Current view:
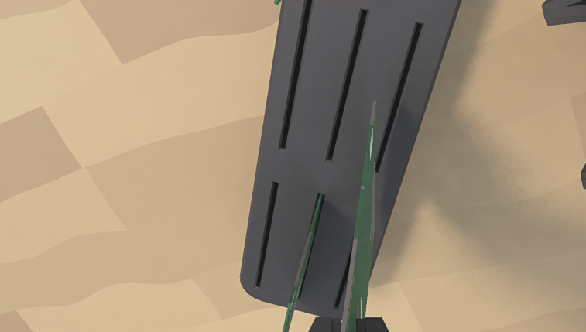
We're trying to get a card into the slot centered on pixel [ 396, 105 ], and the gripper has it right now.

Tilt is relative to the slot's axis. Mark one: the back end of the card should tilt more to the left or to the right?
left
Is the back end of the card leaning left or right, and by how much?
Right, 2°
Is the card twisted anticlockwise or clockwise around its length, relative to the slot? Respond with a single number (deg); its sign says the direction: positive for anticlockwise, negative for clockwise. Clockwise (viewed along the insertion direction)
12
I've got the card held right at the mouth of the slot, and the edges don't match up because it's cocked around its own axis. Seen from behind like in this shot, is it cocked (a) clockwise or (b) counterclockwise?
b
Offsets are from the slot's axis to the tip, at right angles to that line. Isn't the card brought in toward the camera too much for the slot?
No
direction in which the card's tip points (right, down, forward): [0.14, -0.63, 0.77]
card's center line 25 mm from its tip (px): [367, 227]
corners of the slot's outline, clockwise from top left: [416, 26], [422, 27], [378, 172], [374, 171]
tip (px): [373, 170]
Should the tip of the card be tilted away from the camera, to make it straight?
Yes
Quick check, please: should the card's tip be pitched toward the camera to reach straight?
No
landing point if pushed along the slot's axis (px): [376, 155]
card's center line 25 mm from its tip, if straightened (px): [365, 219]
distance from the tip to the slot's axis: 20 mm
